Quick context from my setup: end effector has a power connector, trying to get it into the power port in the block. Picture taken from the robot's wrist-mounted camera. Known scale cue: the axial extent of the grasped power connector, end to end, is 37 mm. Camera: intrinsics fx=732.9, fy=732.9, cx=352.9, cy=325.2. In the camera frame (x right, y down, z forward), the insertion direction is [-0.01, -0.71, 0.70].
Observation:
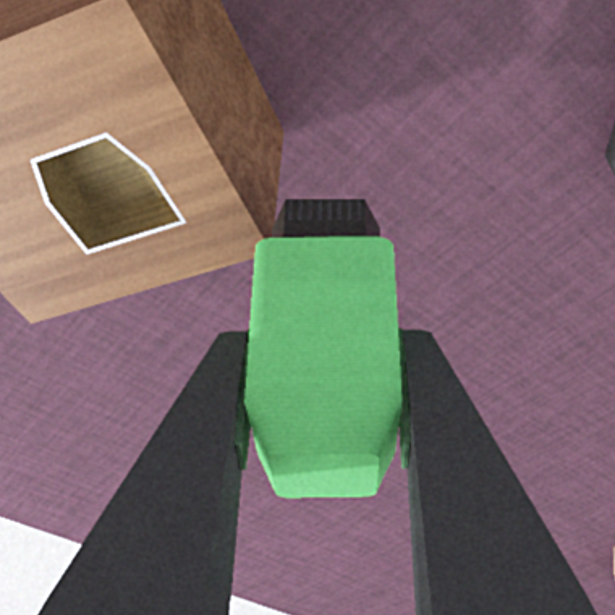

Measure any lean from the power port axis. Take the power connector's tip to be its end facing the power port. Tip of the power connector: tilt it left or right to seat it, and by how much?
Right by 4°
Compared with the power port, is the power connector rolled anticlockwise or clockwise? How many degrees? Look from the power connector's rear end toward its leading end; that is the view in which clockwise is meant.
Clockwise, 20°
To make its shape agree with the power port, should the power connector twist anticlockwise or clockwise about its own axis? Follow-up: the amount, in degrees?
Anticlockwise, 20°
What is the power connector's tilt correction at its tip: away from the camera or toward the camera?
The tip needs 11° away from the camera.
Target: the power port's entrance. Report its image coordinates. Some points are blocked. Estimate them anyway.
(103, 194)
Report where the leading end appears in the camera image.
(326, 233)
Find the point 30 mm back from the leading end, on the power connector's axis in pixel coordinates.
(325, 424)
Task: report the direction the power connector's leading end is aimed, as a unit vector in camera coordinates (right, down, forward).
[-0.02, -0.84, 0.54]
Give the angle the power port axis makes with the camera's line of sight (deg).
39°
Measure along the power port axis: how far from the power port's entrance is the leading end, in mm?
2 mm
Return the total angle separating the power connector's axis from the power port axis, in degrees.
12°
